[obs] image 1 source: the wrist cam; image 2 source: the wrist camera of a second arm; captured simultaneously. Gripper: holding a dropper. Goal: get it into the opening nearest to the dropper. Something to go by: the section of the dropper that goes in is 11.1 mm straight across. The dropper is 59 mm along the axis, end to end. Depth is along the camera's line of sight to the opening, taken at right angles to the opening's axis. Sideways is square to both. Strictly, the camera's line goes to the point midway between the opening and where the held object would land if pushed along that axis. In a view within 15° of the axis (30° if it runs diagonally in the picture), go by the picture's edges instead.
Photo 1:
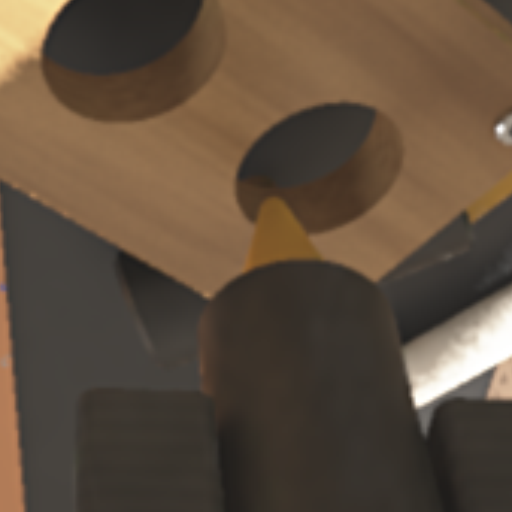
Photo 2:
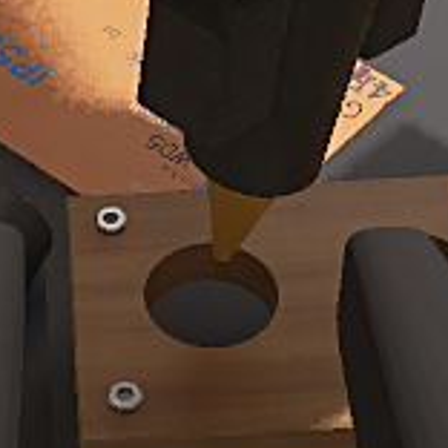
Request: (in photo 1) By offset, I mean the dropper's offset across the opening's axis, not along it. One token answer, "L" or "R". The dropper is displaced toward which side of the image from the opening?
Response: L

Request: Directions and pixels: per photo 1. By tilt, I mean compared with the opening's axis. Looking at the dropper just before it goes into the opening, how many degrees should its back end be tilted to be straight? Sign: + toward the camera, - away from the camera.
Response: -8°

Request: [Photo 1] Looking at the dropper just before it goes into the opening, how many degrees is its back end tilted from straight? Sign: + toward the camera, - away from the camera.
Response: +8°

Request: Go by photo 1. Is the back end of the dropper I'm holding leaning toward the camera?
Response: Yes.

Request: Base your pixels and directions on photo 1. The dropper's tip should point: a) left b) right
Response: a

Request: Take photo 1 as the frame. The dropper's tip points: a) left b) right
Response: b

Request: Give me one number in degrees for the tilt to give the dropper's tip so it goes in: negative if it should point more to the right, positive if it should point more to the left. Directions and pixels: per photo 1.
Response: +9°
